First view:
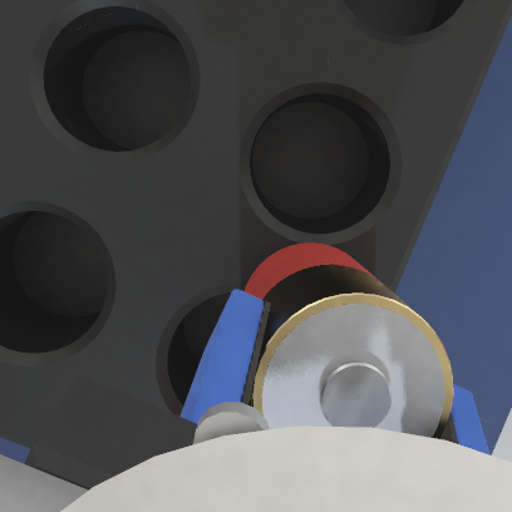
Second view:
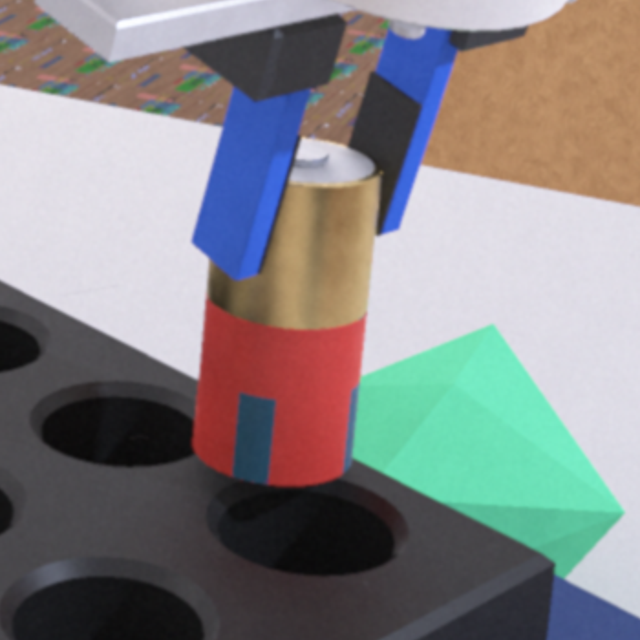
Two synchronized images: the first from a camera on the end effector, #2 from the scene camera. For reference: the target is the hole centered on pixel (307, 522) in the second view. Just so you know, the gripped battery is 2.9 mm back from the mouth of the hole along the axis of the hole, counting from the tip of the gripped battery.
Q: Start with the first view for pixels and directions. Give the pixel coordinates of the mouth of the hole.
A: (237, 364)
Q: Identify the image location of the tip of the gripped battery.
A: (308, 309)
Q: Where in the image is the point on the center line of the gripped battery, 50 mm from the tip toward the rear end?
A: (354, 395)
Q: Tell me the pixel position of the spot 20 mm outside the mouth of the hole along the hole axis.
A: (233, 398)
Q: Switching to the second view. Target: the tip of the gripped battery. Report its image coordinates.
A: (272, 452)
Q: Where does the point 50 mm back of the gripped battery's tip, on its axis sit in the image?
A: (299, 159)
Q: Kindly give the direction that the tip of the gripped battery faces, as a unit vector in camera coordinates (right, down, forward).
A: [-0.07, 0.97, 0.22]
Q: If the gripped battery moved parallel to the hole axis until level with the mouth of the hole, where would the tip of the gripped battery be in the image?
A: (270, 468)
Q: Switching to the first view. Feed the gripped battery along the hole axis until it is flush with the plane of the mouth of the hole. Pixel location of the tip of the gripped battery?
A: (308, 306)
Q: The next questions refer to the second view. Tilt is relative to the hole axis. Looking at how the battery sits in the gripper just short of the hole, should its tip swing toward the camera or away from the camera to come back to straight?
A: Its tip should swing 3° away from the camera.
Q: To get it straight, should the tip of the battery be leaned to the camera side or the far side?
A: Lean it 3° to the far side.
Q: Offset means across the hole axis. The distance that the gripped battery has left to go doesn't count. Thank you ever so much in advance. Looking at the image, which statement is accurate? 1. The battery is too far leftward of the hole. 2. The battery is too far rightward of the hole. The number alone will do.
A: 1
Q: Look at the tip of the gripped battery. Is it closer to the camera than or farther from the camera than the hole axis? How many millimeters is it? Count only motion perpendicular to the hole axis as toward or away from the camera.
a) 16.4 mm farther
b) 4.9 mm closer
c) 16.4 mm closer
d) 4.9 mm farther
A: a
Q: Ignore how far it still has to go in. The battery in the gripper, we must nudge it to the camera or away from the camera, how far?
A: To the camera, 16.4 mm.
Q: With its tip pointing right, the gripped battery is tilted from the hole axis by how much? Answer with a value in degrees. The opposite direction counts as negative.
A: -1
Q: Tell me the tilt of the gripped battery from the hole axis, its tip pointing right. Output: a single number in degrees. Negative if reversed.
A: -1
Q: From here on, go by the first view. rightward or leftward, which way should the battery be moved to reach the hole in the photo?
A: leftward
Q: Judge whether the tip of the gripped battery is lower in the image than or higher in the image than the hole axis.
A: higher
